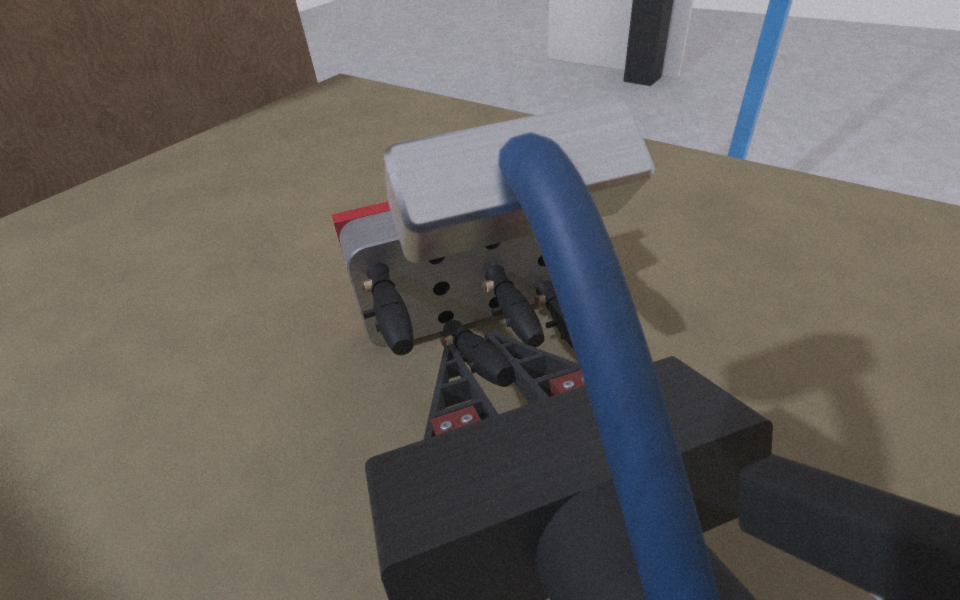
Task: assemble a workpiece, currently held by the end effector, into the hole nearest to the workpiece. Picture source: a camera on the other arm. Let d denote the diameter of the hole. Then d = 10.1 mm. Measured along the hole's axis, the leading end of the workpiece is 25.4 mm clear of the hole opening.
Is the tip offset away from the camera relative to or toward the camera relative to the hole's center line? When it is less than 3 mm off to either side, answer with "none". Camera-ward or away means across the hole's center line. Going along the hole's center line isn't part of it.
away
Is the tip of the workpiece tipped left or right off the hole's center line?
left
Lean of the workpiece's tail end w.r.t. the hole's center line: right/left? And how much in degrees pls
12.7° right
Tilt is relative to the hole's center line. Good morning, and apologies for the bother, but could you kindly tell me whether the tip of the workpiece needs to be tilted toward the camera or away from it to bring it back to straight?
Toward
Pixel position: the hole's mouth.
[441, 288]
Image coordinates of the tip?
[449, 327]
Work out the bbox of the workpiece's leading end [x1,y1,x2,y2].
[443, 321, 455, 333]
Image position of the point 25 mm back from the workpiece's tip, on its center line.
[469, 344]
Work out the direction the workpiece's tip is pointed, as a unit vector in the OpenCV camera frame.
[-0.44, -0.29, 0.85]
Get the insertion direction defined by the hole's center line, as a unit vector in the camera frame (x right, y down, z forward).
[-0.33, -0.61, 0.72]
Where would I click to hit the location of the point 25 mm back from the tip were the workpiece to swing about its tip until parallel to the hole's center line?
[463, 359]
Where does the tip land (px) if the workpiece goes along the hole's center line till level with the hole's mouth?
[436, 298]
